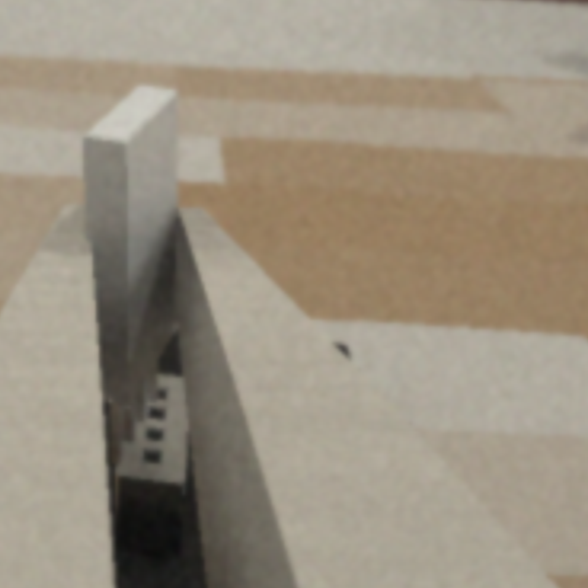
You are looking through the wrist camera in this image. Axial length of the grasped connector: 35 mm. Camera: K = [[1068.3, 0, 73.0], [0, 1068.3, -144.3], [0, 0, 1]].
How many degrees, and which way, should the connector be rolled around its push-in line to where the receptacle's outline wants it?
16° counterclockwise.
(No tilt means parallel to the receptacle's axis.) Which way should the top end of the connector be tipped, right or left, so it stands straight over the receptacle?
It should be tipped right.
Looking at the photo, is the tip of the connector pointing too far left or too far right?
It's pointing too far right.
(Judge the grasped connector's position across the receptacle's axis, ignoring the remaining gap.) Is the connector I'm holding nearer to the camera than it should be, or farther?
It's nearer than it should be.
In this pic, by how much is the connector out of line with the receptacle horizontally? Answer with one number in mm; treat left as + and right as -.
+2 mm
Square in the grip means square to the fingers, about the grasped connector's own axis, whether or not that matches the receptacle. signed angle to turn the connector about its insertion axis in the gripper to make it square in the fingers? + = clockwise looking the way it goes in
-25°
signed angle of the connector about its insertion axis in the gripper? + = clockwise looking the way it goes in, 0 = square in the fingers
+25°
